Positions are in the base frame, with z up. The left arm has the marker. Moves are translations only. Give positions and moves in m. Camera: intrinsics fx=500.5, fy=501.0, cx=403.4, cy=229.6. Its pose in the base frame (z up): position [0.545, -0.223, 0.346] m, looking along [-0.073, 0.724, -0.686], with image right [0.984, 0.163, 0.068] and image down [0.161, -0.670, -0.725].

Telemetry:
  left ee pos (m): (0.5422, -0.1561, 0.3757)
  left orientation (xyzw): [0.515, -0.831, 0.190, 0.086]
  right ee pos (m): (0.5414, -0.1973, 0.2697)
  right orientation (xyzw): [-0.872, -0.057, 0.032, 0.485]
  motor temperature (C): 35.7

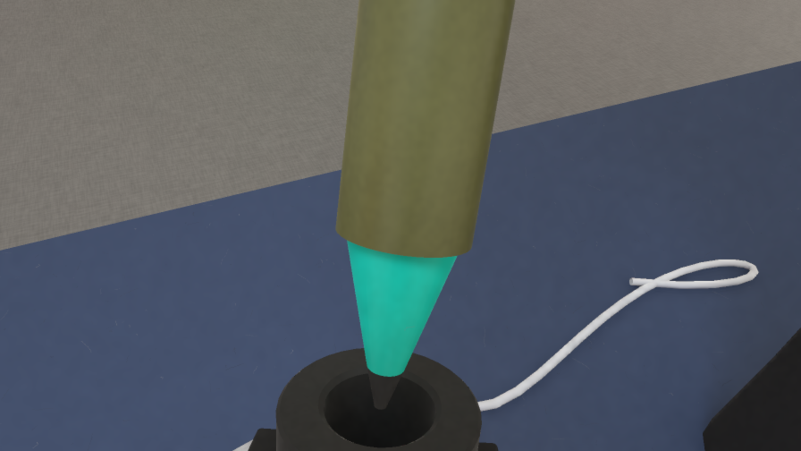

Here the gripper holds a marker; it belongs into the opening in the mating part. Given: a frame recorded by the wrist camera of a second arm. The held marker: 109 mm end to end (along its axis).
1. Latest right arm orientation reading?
[-0.872, -0.057, 0.032, 0.485]
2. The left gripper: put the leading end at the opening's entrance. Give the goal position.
(0.5416, -0.1517, 0.3679)
